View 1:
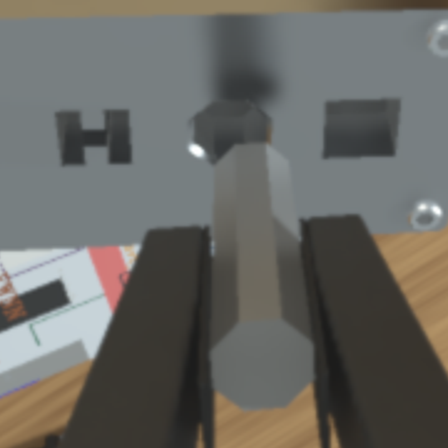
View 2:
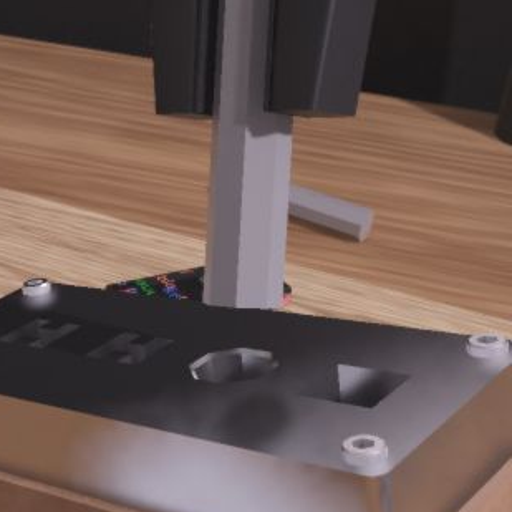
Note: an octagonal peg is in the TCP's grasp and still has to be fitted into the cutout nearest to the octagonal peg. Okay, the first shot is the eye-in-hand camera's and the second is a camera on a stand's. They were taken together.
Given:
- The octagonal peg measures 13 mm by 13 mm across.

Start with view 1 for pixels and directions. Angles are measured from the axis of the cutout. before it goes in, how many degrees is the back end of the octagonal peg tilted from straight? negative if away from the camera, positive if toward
+19°

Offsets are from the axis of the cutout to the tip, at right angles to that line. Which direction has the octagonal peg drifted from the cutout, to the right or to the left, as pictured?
It has drifted to the right.

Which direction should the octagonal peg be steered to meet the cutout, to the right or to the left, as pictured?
It should be steered to the left.

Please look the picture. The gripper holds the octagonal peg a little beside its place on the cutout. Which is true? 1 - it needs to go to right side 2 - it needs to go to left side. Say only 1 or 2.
2
